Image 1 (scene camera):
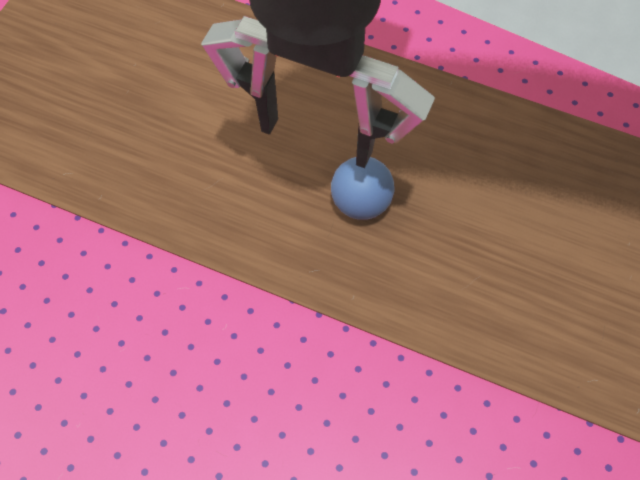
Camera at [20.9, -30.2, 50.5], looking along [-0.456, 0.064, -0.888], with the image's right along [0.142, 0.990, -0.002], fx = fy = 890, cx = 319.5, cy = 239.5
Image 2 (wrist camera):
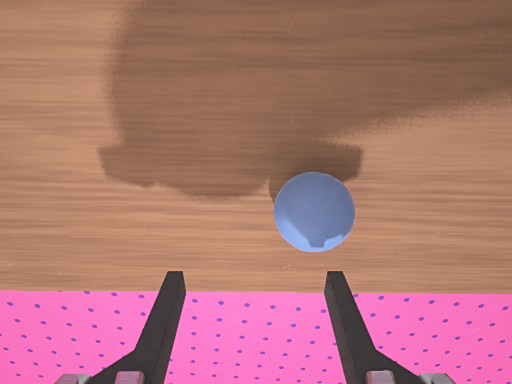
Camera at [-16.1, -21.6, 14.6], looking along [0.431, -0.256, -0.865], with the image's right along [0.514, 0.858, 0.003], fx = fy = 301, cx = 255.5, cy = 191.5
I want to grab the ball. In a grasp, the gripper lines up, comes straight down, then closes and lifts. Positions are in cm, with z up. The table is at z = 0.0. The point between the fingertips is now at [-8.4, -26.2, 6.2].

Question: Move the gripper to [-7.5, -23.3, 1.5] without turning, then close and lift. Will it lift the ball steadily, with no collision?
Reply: Yes

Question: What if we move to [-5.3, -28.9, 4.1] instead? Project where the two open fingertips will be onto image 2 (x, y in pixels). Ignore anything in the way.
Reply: [189, 308] and [295, 307]

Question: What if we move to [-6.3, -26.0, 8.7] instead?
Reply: [213, 372] and [371, 372]

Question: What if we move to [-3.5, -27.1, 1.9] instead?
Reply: [238, 283] and [331, 283]
